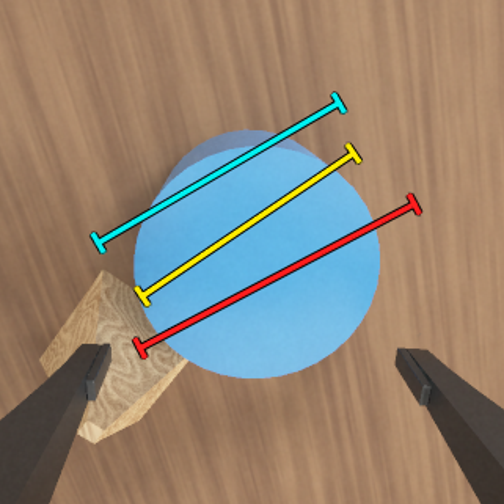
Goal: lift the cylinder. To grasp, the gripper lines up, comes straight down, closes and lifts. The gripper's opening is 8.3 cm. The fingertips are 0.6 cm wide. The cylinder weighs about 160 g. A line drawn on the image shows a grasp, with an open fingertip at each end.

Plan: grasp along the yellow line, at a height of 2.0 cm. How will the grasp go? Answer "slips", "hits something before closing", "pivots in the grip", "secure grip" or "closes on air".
secure grip
